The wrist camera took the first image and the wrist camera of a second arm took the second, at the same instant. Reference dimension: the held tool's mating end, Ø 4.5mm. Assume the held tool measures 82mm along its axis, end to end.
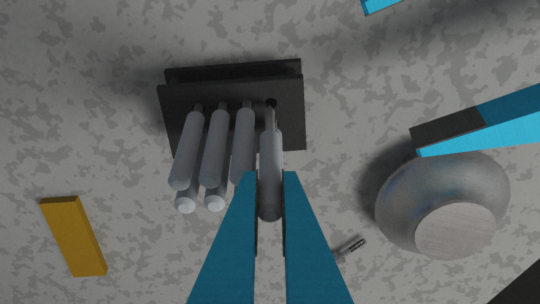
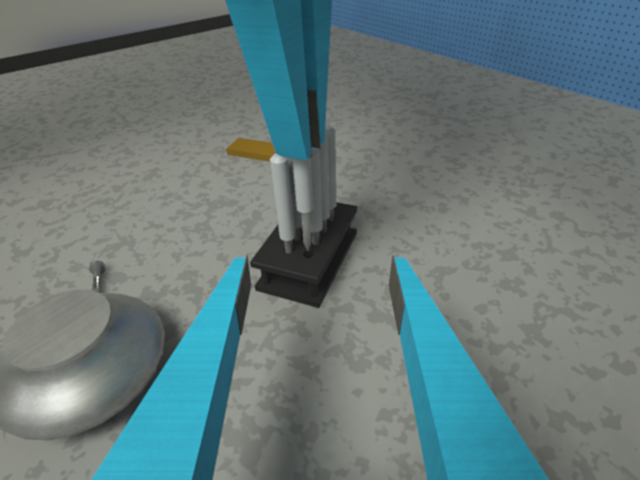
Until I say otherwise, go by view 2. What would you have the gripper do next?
It's lined up and straight, so push it straight in.
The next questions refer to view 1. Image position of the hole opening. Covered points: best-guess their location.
(270, 103)
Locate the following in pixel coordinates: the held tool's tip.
(269, 105)
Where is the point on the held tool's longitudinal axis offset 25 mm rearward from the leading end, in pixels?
(269, 131)
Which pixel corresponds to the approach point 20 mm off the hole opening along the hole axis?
(271, 123)
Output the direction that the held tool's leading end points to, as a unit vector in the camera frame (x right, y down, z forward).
[0.00, -0.55, 0.83]
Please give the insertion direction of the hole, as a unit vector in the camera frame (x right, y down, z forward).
[0.00, -0.56, 0.83]
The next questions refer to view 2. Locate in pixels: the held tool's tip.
(308, 250)
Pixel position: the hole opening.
(308, 254)
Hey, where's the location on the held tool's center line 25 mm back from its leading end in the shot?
(305, 216)
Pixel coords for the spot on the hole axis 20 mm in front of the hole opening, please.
(306, 227)
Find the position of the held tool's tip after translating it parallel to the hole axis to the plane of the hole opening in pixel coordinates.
(308, 253)
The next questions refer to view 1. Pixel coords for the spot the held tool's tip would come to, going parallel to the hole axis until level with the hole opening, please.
(269, 103)
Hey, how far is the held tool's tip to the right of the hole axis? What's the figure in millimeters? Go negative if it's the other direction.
-0.6
